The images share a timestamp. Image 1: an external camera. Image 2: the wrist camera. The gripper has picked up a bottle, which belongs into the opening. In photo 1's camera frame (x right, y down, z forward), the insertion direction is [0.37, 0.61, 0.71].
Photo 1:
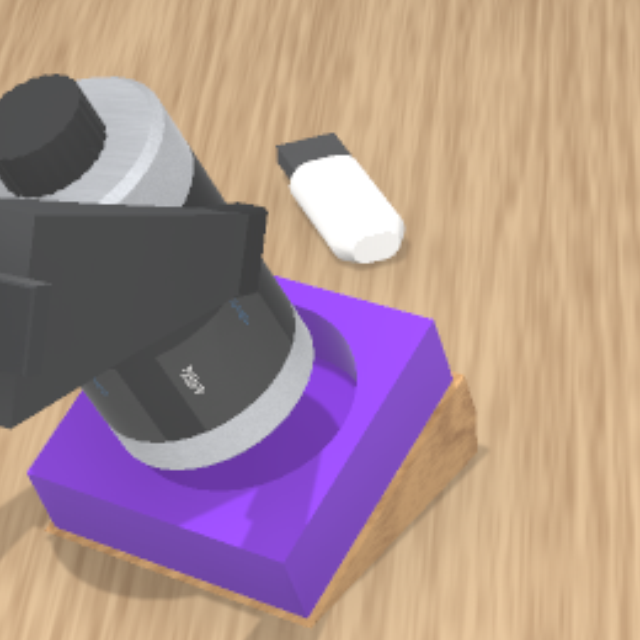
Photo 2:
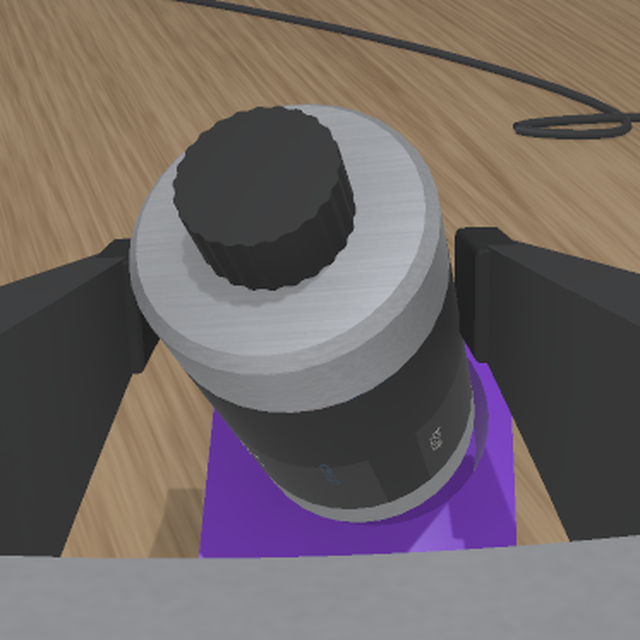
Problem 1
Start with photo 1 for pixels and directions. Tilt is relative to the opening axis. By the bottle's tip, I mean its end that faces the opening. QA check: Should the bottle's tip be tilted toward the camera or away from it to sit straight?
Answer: The tip should be tilted 8° away from the camera.
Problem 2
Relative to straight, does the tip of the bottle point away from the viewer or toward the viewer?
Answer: toward
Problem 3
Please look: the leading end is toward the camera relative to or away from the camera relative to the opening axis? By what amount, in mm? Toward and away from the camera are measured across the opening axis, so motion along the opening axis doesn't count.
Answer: toward, 1.3 mm
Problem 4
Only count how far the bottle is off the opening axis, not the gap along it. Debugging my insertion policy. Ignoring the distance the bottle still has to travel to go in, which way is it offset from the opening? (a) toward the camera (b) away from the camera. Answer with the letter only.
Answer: a
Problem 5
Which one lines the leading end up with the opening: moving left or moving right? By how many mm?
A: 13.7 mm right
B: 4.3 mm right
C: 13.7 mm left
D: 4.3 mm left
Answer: B
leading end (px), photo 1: (216, 389)
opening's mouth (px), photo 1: (239, 393)
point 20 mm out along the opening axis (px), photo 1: (216, 340)
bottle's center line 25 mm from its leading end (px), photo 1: (168, 319)
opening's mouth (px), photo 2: (372, 412)
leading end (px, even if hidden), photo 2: (364, 418)
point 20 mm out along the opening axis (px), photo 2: (376, 375)
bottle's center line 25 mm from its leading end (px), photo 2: (344, 371)
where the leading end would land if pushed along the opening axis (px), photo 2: (363, 428)
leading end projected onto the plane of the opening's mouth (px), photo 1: (223, 404)
